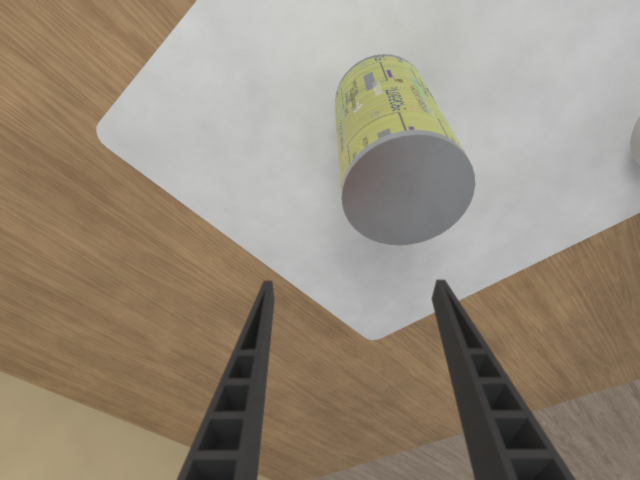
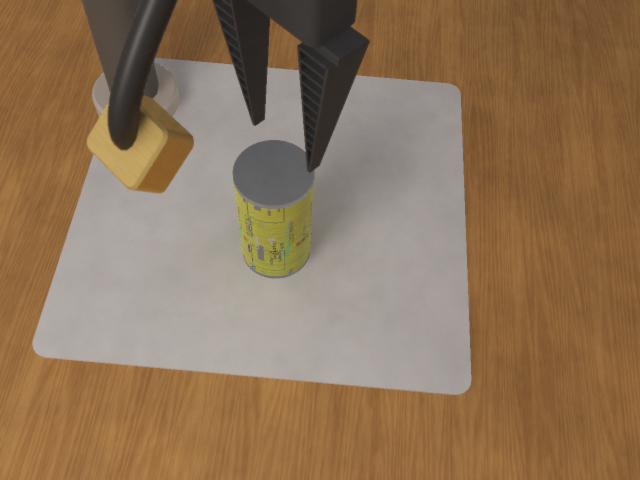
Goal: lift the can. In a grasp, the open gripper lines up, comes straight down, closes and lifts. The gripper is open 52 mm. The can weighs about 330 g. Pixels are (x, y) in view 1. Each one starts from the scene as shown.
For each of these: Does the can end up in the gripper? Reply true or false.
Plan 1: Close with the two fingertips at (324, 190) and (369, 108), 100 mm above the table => false
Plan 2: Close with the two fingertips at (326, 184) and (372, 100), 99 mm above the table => false
